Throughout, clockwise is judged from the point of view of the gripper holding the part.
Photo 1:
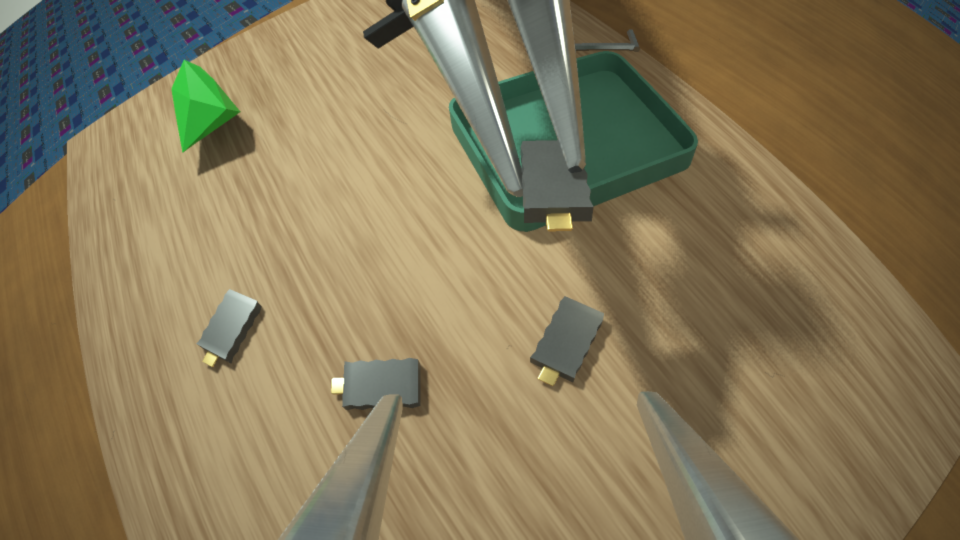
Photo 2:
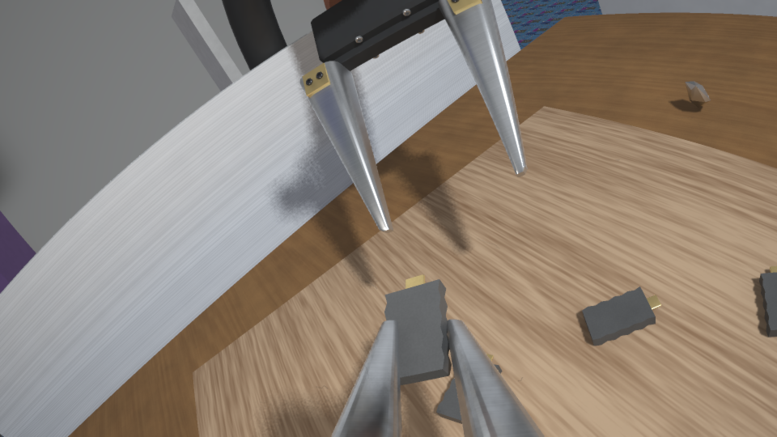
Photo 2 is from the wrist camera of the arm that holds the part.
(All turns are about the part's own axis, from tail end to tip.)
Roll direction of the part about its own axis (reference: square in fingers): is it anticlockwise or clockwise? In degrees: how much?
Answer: 28 degrees anticlockwise
